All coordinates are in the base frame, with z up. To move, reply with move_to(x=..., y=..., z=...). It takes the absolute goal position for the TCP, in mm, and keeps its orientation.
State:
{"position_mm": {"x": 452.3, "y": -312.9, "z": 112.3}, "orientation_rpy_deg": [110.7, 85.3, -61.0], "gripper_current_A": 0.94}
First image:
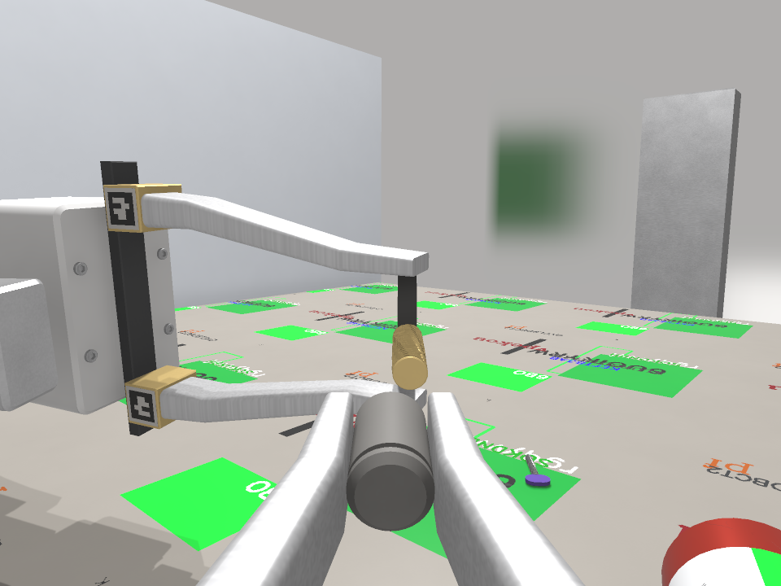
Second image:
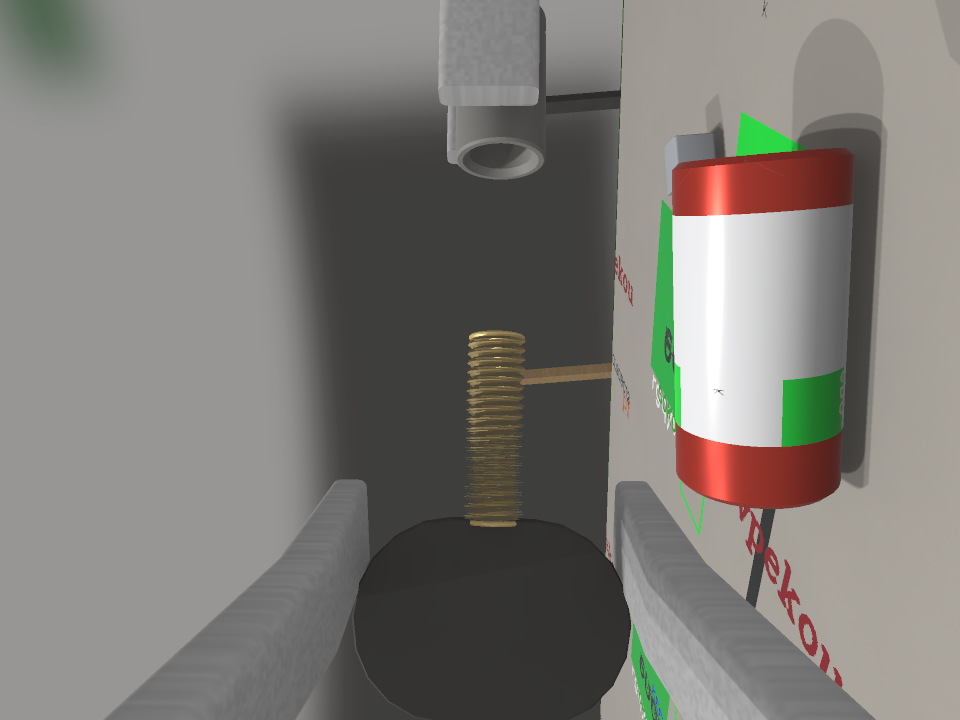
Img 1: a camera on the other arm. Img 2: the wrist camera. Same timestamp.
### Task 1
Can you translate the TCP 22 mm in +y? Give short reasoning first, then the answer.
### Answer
Now at {"x": 452.3, "y": -312.9, "z": 112.3}
Move by {"x": 0.0, "y": 22.0, "z": 0.0}
x: 452.3 + 0.0 = 452.3
y: -312.9 + 22.0 = -290.9
z: 112.3 + 0.0 = 112.3
=> move_to(x=452.3, y=-290.9, z=112.3)

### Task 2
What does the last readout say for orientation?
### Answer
[110.7, 85.3, -61.0]
